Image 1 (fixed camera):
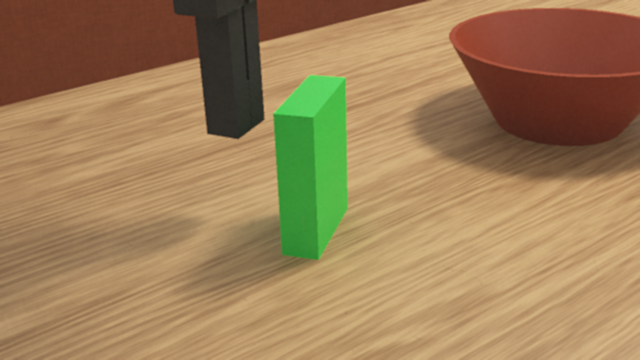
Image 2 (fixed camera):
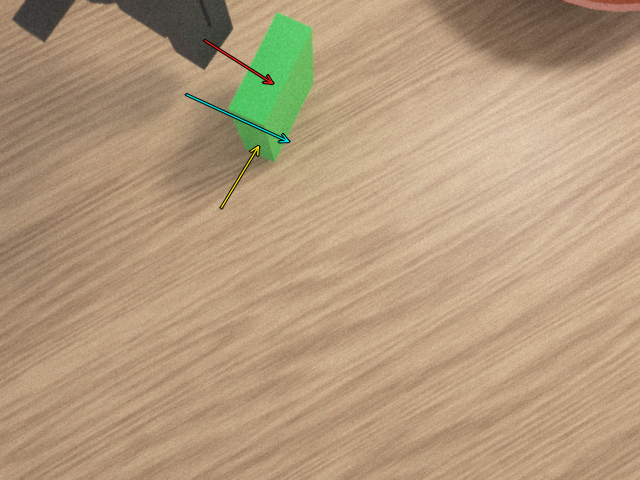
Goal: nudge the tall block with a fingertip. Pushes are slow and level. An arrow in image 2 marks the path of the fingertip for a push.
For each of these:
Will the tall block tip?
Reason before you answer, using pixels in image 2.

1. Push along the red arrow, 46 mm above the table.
Center of mass: [275, 94]
Path: [204, 40] to [272, 83]
The push is 46 mm up, and the edge of the base is 10 mm past the center of mass.
Tipping takes table friction over about 0.2, and most tables have more.
Answer: Yes
